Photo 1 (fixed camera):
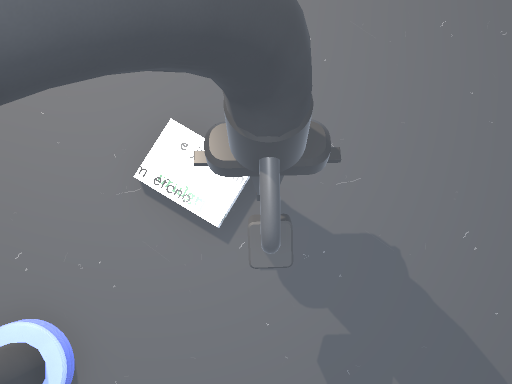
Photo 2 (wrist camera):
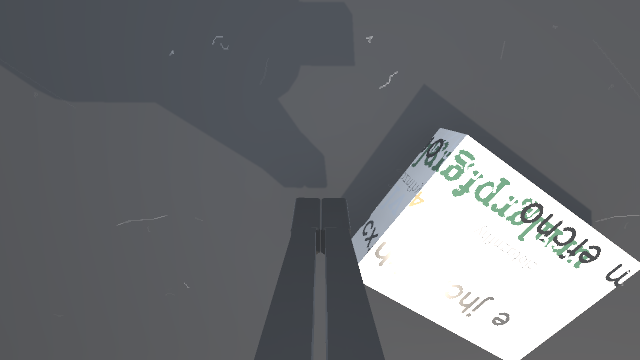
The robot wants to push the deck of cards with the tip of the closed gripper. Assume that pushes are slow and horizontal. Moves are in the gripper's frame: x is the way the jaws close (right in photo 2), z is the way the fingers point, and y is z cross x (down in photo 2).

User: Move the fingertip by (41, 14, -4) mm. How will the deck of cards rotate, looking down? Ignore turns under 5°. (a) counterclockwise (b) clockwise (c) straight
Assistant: c
